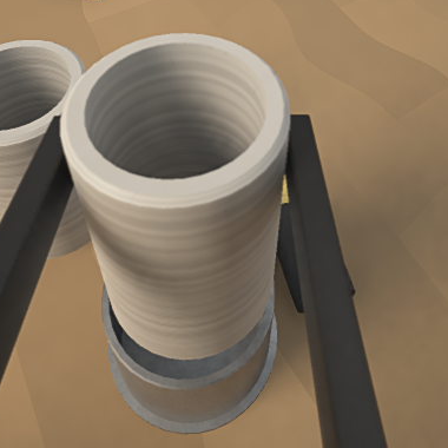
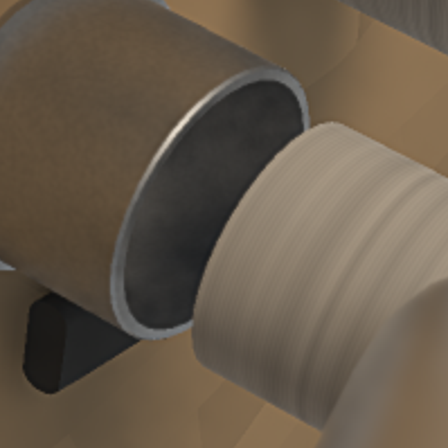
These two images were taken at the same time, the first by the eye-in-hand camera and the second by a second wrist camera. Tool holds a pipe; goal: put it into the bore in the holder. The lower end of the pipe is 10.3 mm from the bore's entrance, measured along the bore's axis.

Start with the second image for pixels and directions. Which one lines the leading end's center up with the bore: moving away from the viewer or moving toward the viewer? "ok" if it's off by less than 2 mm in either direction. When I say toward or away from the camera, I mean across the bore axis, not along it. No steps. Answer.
ok
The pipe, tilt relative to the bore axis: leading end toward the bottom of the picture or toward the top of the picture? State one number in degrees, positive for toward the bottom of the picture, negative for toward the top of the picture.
0
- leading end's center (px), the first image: (191, 269)
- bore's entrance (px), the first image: (188, 289)
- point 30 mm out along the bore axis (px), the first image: (181, 227)
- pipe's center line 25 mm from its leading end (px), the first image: (186, 210)
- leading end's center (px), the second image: (280, 247)
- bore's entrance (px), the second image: (221, 207)
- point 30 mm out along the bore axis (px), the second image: (402, 305)
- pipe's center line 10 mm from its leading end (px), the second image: (341, 280)
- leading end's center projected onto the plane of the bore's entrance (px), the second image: (219, 214)
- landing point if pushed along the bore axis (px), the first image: (193, 288)
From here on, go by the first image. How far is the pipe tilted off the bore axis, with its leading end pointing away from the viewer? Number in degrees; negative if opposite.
-1
